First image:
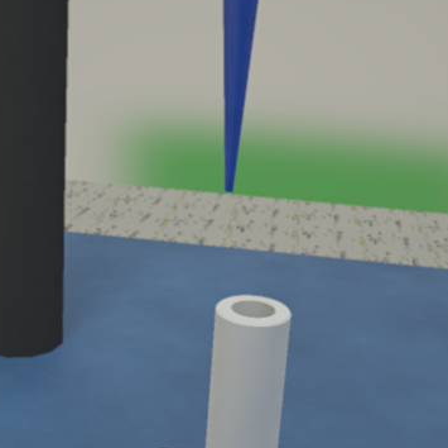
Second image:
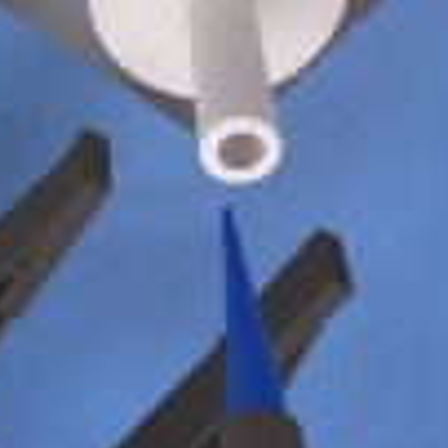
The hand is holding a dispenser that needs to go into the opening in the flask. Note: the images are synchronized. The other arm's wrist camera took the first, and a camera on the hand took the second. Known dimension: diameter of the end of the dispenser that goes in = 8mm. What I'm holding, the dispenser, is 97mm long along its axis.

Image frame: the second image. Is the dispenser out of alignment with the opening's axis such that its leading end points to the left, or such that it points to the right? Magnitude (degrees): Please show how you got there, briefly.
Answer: Leading end at [226, 210]
30 mm back along its center line: [246, 341]
If it were straight, that would be at [243, 347]
The difference has a component of 4.1 px to the right
At about 7.32 px/mm, that's 4.1 / 7.32 = 0.6 mm
Its rear end leans asin(0.6 / 30) = 1° that way, so its leading end points to the left
So: left, 1°

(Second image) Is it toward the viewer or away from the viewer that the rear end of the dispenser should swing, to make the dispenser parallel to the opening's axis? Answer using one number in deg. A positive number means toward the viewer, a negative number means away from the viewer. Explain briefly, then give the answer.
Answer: Leading end at [226, 210]
30 mm back along its center line: [246, 341]
If it were straight, that would be at [243, 347]
The difference has a component of 5.6 px toward the viewer
At about 5.18 px/mm, that's 5.6 / 5.18 = 1.1 mm
Its rear end leans asin(1.1 / 30) = 2° that way, so its leading end points away from the viewer
So: -2

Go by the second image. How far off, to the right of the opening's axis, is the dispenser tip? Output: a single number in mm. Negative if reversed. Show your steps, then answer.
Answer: Leading end at [226, 210], opening at [241, 151]
Gap along the axis ≈ 22.0 mm
Pushed straight in, it lands at [216, 129]
Its miss has a component of 21.0 px to the left
Scale that way ≈ 5.81 px/mm
Offset = 21.0 / 5.81 = 3.6 mm
So: -3.6

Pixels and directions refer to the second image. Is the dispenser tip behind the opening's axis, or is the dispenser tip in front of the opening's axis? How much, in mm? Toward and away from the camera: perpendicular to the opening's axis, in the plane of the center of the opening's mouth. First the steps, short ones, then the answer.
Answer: The second image: leading end at [226, 210], opening at [241, 151]
The first image: leading end at [228, 191], opening at [253, 309]
Let g be the gap along the axis, d the offset away from the second image's camera, and s the offset to the right in the second image
s ≈ -3.6 mm
In the second image it looks 8.8 mm out along the axis: 0.59 g + 0.8 d + 0.01 s = 8.8
In the first image it looks 20.8 mm out along the axis: 0.92 g - 0.27 d + 0.27 s = 20.8
Solving: g = 22.1 mm, d = -5.3 mm
So: in front, 5.3 mm
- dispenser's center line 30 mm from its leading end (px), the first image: [239, 22]
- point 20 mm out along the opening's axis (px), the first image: [262, 206]
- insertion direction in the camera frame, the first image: [-0.06, 0.96, 0.27]
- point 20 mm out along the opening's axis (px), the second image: [251, 224]
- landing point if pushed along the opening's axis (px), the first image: [220, 303]

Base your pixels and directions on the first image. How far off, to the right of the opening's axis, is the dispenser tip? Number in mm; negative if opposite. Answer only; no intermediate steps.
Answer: -6.3

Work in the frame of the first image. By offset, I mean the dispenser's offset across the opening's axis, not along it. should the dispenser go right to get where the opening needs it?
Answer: yes
